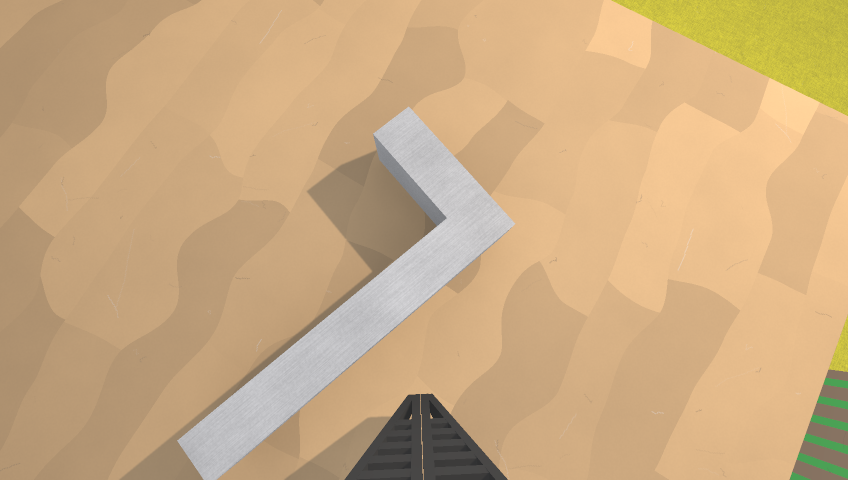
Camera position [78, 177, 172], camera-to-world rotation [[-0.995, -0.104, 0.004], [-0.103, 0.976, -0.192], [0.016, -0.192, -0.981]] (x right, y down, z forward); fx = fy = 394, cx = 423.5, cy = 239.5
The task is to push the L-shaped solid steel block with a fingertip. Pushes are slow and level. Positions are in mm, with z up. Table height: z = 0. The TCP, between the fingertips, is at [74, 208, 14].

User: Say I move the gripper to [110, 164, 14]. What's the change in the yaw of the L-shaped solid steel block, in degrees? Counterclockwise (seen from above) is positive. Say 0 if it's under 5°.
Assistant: -20
